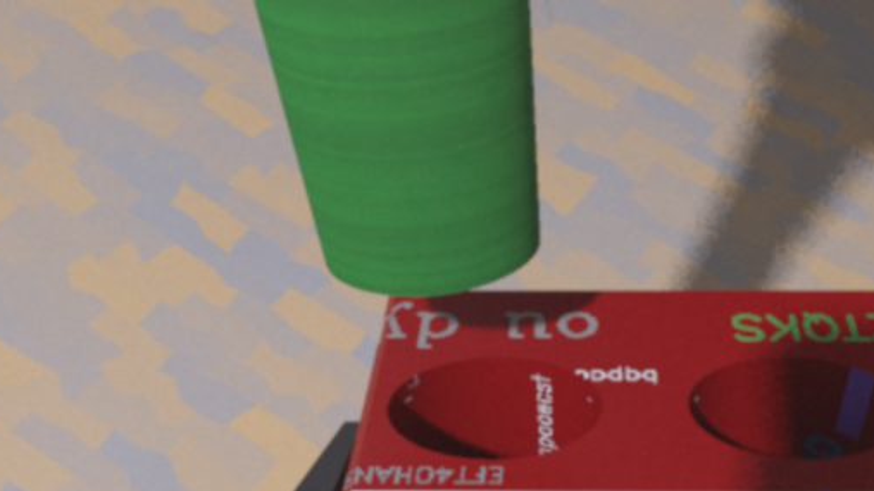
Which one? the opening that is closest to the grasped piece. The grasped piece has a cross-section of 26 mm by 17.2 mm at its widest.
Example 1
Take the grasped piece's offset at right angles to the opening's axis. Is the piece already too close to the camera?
No

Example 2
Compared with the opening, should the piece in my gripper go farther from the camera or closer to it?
It should go closer to the camera.

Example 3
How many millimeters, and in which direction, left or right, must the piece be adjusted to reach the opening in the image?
5.5 mm, right

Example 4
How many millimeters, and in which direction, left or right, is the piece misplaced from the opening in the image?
5.5 mm, left

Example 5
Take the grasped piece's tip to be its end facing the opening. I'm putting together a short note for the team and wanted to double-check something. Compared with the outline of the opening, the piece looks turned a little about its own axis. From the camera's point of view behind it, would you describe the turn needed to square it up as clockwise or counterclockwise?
Clockwise

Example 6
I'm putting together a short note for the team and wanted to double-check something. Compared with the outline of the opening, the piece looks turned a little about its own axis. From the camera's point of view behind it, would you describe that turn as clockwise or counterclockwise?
Counterclockwise

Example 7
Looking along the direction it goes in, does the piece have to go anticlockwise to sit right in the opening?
No

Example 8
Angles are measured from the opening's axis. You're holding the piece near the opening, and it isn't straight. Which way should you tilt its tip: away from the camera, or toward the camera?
toward
